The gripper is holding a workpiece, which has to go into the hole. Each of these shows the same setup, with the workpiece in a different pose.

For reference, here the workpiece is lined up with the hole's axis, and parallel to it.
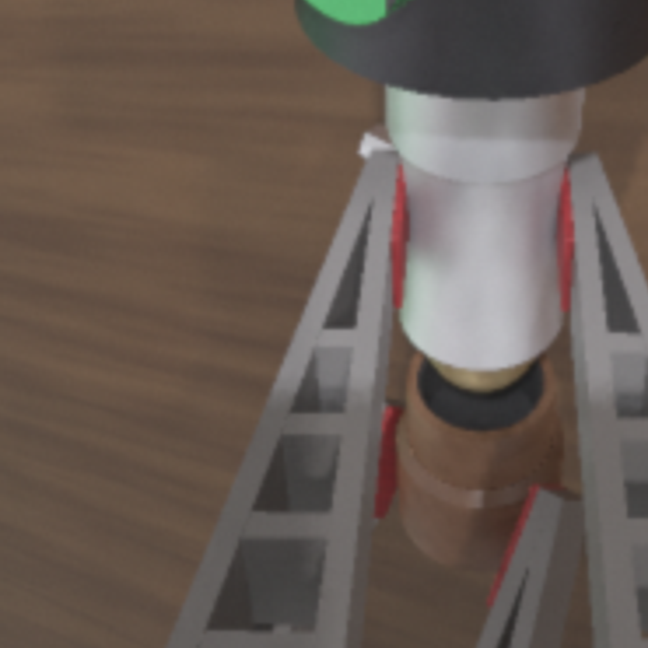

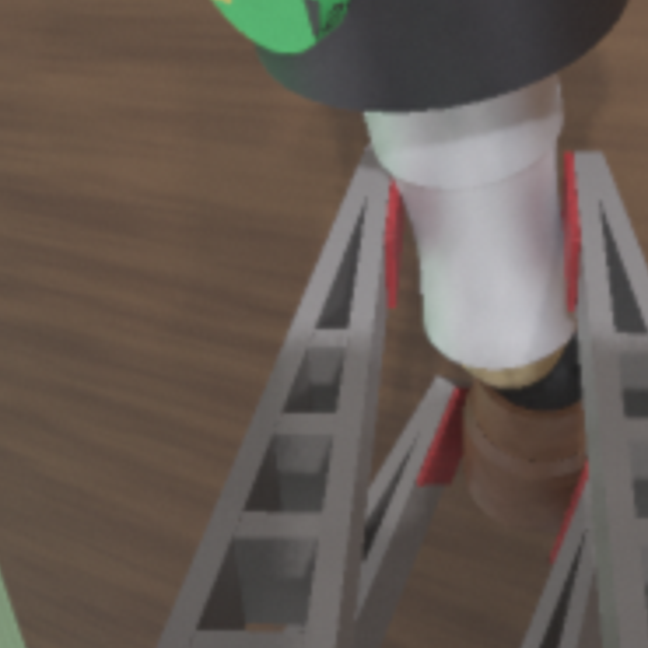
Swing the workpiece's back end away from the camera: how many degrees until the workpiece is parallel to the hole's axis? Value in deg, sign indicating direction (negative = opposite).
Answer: 0
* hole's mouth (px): (541, 364)
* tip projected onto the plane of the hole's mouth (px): (510, 443)
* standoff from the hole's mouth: 1.8 cm

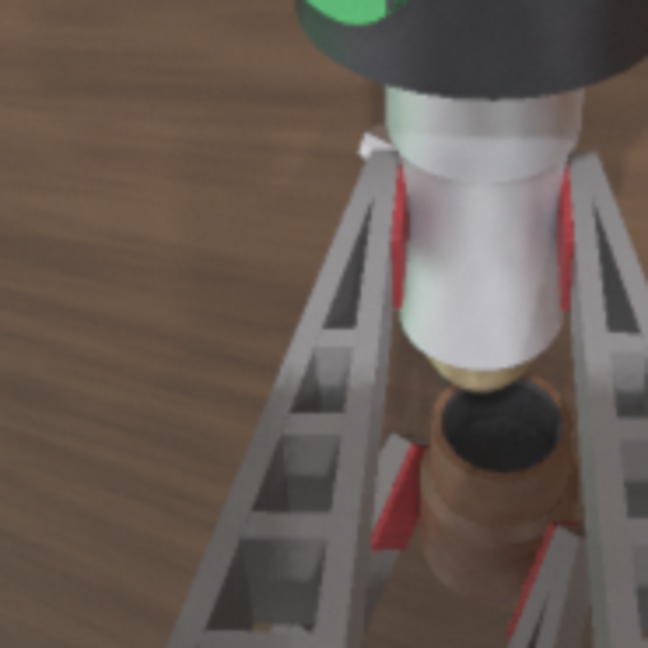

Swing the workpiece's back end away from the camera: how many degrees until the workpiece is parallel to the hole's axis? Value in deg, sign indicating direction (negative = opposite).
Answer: 0
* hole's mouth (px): (501, 421)
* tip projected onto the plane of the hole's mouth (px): (478, 442)
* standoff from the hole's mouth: 1.6 cm

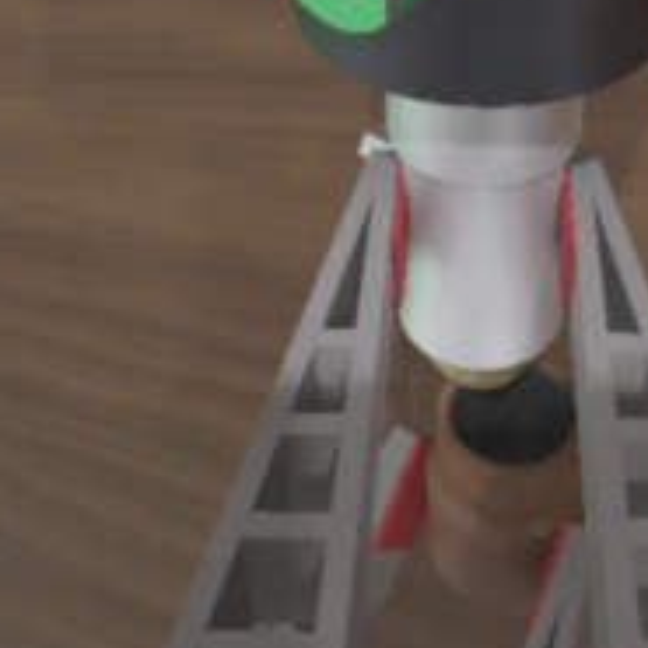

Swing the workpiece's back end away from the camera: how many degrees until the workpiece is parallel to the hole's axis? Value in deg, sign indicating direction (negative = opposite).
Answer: 1
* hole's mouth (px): (512, 411)
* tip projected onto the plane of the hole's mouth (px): (480, 387)
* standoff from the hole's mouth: 0.6 cm

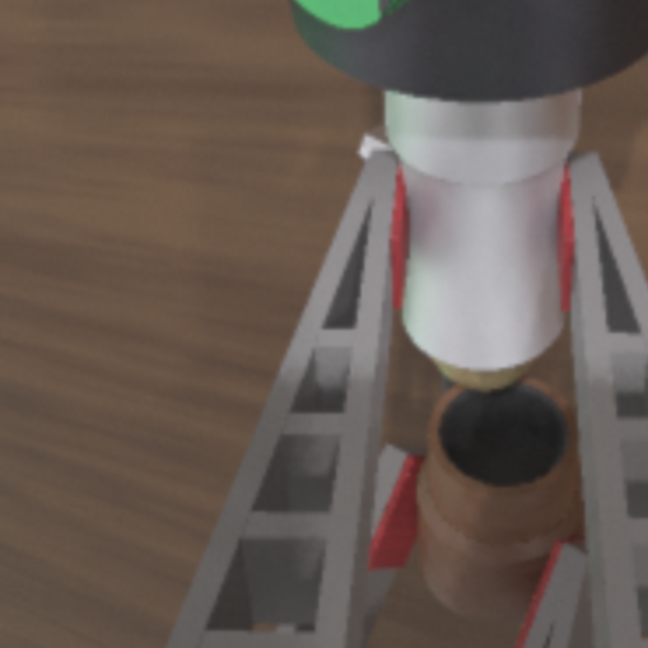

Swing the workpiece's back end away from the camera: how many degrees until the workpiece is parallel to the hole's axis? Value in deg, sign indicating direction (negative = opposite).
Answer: 0
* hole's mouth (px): (503, 431)
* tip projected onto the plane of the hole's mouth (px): (483, 399)
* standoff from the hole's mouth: 0.8 cm
